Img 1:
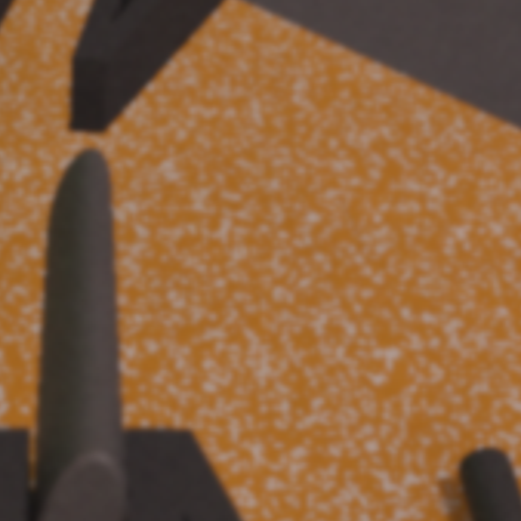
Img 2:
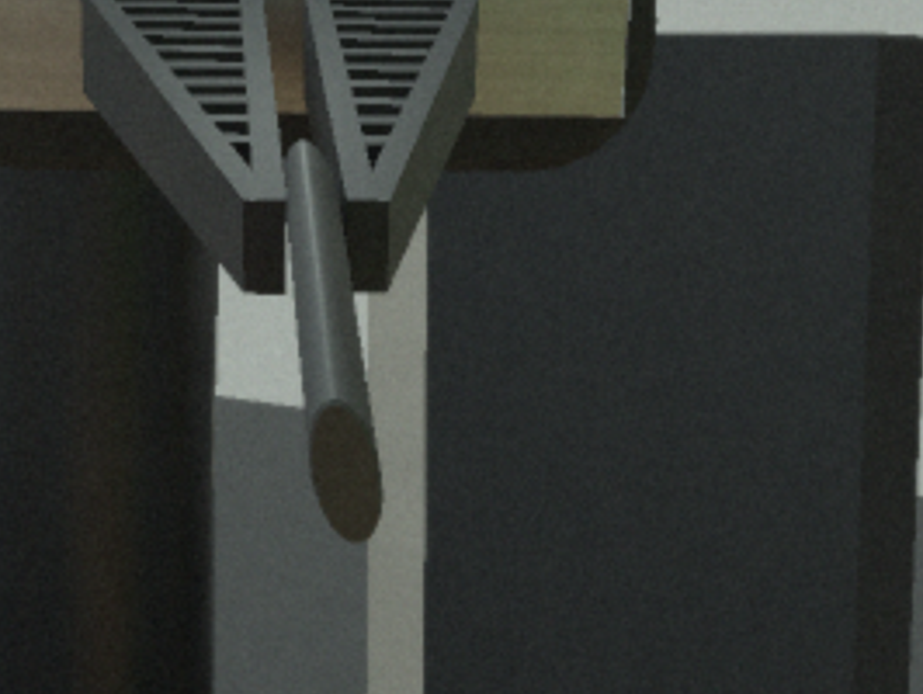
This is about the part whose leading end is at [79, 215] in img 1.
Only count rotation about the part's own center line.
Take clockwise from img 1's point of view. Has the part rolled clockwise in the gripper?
Yes

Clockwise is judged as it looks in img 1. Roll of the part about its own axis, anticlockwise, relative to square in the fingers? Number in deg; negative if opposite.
-11

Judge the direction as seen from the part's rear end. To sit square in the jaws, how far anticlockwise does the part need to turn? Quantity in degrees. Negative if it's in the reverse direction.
11
